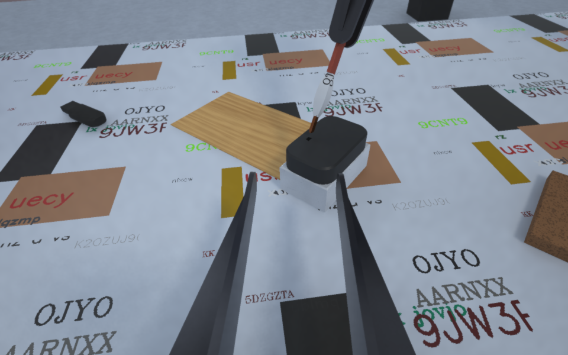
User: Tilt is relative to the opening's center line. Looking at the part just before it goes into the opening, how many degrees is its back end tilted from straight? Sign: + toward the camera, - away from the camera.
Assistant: -27°
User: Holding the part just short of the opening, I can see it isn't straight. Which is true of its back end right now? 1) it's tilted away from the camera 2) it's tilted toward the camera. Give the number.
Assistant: 1
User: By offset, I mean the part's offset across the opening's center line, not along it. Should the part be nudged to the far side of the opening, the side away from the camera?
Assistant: No
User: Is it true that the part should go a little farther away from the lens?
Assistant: No
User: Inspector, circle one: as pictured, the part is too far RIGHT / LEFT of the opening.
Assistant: Right
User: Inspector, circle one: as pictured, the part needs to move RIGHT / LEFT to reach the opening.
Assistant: Left
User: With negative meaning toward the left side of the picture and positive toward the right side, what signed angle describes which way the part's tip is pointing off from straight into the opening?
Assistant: -16°
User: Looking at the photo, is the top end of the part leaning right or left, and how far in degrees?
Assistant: Right, 16°
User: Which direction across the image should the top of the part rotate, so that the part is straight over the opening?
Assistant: Left
